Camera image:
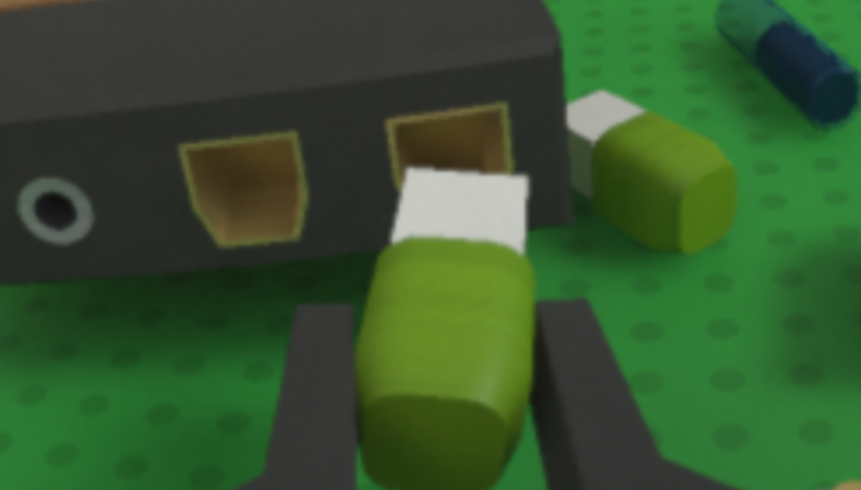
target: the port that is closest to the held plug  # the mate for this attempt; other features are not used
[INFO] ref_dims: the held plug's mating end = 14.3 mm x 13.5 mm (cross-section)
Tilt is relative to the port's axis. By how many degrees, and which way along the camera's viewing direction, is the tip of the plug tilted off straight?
2° toward the camera

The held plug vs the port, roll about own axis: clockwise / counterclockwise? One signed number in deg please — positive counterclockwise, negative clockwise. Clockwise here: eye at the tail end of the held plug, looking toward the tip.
-8

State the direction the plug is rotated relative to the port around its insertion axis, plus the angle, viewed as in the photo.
clockwise, 8°

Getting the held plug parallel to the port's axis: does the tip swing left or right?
left

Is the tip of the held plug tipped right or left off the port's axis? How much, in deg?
11 deg right

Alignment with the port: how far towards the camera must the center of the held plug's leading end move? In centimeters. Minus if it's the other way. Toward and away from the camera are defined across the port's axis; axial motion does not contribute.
0.01
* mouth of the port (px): (452, 166)
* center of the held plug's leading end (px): (463, 222)
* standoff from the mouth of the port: 1.33 cm
